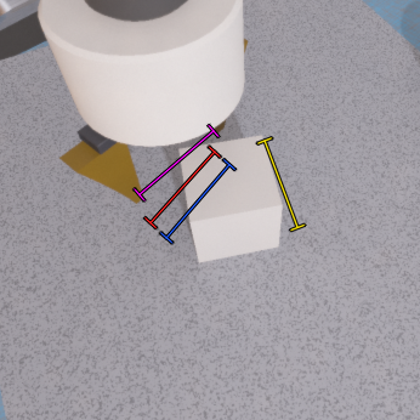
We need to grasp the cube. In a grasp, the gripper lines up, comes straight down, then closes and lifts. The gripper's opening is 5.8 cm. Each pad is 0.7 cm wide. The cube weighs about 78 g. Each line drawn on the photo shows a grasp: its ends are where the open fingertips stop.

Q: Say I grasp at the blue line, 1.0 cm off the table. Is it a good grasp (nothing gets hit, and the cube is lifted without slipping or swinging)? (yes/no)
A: no
